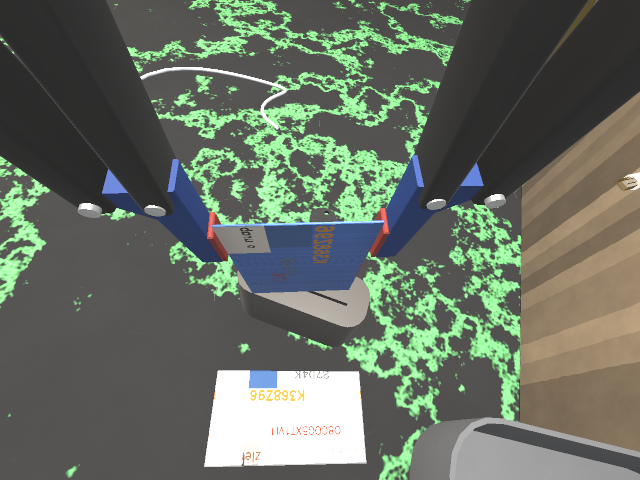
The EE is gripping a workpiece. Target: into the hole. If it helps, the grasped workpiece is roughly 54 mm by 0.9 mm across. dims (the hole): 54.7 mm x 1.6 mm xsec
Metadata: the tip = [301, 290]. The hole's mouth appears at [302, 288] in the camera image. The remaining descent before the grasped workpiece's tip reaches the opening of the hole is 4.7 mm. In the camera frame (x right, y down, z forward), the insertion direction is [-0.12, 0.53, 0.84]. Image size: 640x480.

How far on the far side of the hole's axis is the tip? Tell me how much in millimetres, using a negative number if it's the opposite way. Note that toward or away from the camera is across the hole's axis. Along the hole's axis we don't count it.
-3.6
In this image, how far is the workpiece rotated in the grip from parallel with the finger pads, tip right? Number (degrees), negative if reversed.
0
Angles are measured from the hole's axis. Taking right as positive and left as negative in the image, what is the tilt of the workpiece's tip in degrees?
3°
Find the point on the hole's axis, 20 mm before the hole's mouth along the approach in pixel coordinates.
[305, 273]
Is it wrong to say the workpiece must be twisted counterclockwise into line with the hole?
Yes
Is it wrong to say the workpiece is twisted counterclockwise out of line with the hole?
No
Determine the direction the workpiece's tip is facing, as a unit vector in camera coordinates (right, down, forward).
[-0.03, 0.40, 0.91]
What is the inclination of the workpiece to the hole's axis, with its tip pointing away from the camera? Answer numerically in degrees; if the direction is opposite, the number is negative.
10
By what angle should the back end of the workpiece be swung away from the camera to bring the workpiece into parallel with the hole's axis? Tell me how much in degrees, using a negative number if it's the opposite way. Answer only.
10
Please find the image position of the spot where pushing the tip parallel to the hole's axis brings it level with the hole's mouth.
[300, 294]
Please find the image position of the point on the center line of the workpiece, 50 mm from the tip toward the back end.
[300, 261]
